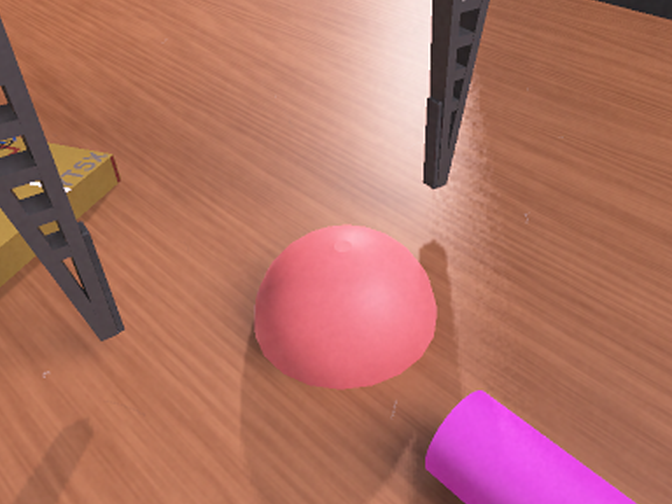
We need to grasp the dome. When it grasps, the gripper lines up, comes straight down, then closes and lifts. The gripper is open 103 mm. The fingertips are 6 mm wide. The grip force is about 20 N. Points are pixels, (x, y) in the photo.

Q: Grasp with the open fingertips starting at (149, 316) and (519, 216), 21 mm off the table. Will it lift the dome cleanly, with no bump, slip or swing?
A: No
